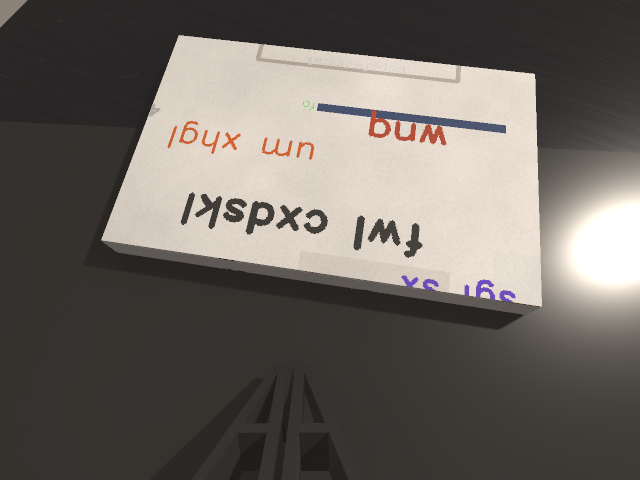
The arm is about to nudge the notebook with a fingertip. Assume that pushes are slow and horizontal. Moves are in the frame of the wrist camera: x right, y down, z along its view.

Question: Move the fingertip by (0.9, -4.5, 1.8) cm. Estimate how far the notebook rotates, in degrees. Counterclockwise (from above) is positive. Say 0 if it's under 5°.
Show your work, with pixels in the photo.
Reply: The push goes from (292, 373) to (323, 214).
In the photo, it goes mostly up.
The center of mass is at (333, 160).
The push's line passes through the center of mass.
Pushing up, through the center of mass, slides it with almost no turn.
Answer: 0

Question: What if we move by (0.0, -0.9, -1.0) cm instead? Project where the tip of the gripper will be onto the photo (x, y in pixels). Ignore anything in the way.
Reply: (289, 349)
